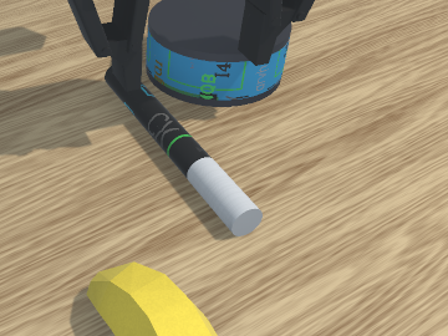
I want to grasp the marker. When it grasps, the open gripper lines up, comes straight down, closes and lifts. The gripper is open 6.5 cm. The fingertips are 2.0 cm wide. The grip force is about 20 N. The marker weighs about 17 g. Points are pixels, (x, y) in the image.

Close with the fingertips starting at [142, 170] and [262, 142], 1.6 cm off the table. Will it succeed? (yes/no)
no
